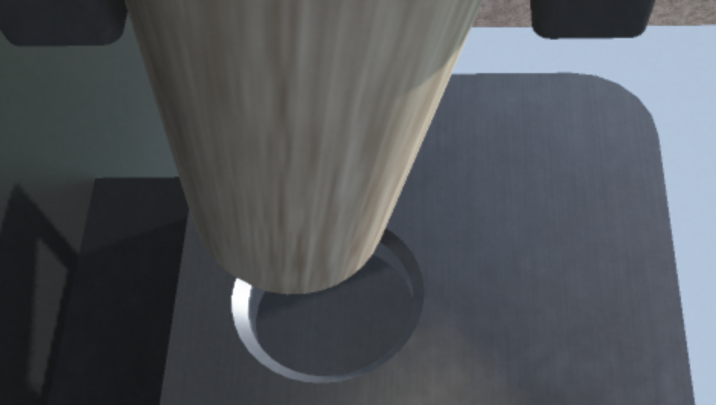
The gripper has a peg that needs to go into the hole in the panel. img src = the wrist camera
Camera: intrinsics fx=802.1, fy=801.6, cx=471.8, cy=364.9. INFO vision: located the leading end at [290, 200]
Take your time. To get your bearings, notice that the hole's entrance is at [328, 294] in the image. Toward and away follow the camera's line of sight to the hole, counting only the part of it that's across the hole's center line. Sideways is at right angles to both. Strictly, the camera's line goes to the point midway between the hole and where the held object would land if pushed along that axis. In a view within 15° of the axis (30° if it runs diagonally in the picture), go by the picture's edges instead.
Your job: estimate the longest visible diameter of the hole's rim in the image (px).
168 px
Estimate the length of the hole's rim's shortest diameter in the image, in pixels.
145 px
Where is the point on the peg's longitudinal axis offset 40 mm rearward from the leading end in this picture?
[299, 47]
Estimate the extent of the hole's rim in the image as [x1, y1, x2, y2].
[244, 224, 411, 370]
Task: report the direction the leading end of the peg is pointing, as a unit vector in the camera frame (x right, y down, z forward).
[-0.24, 0.14, 0.96]
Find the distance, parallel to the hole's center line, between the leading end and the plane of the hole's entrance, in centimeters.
2.66 cm
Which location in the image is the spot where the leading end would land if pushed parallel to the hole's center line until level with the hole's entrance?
[323, 294]
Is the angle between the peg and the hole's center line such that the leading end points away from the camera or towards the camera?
away
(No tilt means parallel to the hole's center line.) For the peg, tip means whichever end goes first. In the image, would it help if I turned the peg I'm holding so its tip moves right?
Yes
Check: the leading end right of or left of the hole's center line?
left
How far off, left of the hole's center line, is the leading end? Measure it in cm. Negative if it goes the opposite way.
0.08
